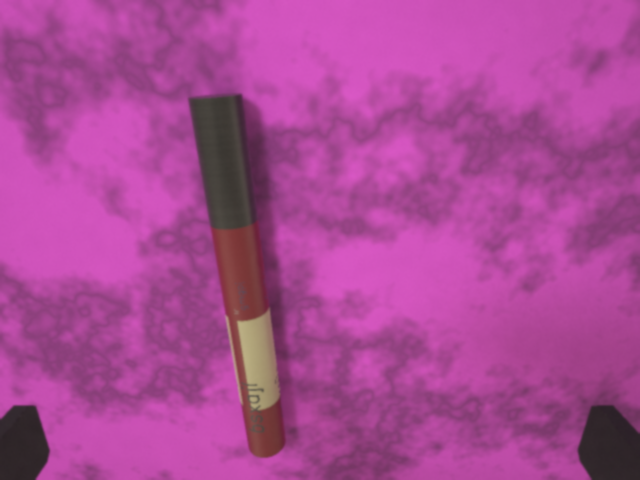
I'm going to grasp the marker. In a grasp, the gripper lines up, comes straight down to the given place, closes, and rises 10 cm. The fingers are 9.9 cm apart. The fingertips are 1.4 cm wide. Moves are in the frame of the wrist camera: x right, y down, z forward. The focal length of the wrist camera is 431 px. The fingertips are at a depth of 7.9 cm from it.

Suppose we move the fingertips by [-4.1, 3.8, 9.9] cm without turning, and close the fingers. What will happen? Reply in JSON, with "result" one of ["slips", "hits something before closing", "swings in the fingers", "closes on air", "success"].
{"result": "success"}

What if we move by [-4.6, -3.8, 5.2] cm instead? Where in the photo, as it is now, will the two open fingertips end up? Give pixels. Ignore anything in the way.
[0, 227] and [328, 229]

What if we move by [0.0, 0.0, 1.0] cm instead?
[74, 407] and [555, 408]
